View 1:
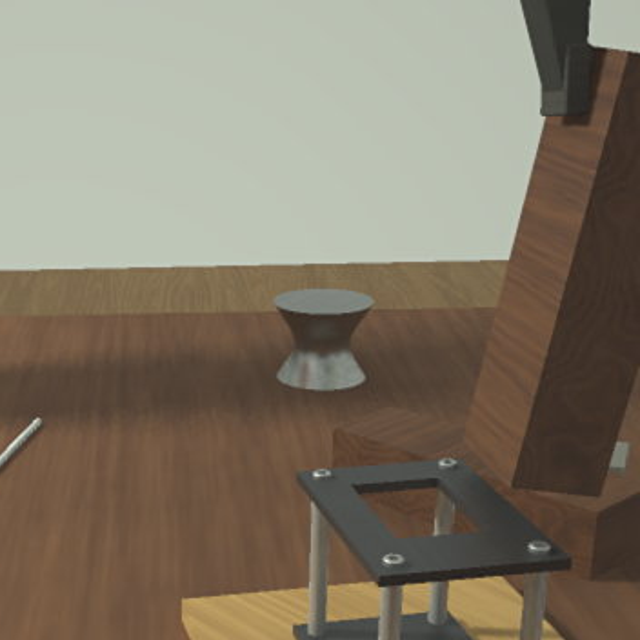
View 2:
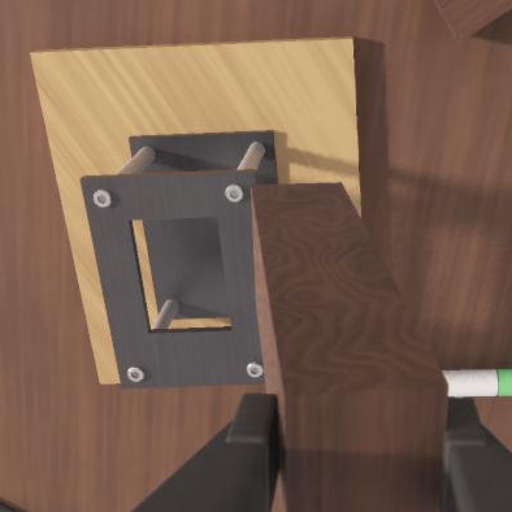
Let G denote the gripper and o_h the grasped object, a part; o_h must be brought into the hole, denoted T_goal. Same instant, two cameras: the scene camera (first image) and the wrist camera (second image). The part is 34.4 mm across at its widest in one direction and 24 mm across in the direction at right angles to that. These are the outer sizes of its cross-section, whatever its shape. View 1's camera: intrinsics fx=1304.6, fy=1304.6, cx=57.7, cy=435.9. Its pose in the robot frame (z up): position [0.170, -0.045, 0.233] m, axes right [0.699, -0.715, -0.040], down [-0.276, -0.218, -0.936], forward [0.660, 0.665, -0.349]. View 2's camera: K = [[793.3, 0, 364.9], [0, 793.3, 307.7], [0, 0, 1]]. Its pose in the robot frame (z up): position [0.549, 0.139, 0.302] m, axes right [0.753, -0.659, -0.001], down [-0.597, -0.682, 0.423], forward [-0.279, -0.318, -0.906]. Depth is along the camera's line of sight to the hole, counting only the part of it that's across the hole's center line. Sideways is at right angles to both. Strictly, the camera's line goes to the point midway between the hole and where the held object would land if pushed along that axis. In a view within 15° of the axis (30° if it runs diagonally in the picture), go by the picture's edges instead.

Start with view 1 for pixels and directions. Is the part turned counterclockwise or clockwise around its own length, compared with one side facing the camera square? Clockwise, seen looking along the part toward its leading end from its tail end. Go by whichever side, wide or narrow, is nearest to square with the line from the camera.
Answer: counterclockwise

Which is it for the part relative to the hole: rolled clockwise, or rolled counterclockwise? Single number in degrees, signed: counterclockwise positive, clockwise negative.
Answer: -3.5

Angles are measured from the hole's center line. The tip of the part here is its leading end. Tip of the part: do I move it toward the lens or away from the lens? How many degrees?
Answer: Away from the lens, 3.8°

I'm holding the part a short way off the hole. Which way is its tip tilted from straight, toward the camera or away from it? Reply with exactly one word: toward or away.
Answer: toward

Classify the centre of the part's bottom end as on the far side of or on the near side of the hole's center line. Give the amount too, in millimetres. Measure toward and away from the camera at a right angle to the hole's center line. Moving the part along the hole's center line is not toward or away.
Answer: far side, 23 mm

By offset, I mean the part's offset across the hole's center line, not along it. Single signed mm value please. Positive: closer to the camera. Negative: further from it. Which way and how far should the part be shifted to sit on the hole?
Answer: 23

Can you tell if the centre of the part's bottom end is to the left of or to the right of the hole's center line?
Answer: right

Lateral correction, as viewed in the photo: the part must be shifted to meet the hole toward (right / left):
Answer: Left

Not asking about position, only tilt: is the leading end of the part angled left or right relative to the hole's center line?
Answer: left

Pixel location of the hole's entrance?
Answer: (418, 506)

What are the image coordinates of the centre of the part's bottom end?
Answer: (528, 467)

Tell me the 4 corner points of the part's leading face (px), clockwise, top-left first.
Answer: (462, 440), (545, 449), (600, 497), (510, 488)

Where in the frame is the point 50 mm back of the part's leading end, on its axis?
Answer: (578, 285)

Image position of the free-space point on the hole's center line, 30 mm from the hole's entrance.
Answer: (425, 396)

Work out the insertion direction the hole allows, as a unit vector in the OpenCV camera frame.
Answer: [0.04, 0.94, 0.35]

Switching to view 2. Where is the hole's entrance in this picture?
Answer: (181, 277)

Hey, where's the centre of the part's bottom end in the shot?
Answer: (297, 244)

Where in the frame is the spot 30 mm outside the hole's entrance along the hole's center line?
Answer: (156, 324)

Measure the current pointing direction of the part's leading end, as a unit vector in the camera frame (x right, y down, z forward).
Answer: [-0.17, -0.42, 0.89]

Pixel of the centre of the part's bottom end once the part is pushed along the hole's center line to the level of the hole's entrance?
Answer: (298, 239)

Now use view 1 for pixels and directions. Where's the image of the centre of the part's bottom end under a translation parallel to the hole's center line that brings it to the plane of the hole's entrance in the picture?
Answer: (527, 481)
